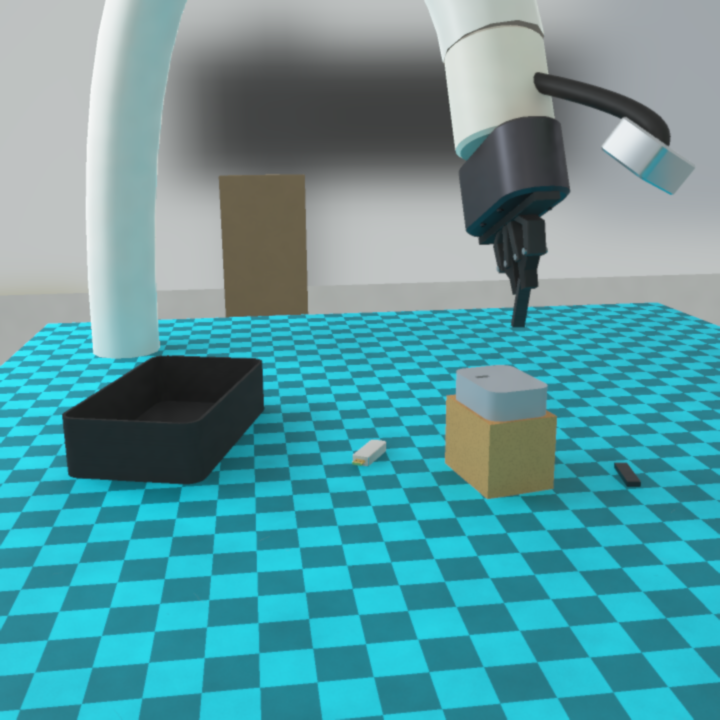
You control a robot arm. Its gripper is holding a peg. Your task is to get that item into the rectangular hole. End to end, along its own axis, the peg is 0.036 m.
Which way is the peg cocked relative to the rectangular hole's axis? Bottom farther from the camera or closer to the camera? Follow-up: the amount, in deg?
4.5° farther
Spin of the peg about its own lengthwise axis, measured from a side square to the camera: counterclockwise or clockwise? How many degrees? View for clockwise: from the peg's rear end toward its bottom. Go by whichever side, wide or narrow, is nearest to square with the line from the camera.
Can't tell exactly from this view: somewhere between 7.0° counterclockwise and 43.0° counterclockwise. I'd look again from closer, or from another side.
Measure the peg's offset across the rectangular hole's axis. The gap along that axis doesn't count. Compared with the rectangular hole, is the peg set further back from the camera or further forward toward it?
Further back
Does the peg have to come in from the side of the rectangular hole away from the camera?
Yes
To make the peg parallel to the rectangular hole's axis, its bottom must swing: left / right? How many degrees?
6.4° right
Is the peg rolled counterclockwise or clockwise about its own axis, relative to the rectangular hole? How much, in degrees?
Can't tell exactly from this view: somewhere between 23.0° clockwise and 13.0° counterclockwise. A closer look or another angle would help.
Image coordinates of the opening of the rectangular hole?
[482, 376]
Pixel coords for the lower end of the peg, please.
[517, 326]
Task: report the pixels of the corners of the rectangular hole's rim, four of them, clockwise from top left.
[474, 376], [487, 375], [490, 376], [477, 378]
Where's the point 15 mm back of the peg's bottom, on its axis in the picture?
[520, 307]
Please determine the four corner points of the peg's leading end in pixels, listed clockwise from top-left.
[510, 325], [522, 325], [524, 327], [512, 327]
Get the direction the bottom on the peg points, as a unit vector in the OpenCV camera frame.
[-0.09, 0.94, 0.34]
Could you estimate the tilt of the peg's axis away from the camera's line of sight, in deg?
73.4
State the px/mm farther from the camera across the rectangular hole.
0.4
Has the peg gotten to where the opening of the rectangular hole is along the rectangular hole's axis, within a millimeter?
no
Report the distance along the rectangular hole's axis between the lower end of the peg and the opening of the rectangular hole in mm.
31.3 mm
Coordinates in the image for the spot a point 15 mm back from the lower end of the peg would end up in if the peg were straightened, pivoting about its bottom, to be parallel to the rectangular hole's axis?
[518, 306]
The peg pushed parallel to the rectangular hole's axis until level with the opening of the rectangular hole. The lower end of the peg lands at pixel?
[515, 367]
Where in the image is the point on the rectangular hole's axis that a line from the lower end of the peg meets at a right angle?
[483, 334]
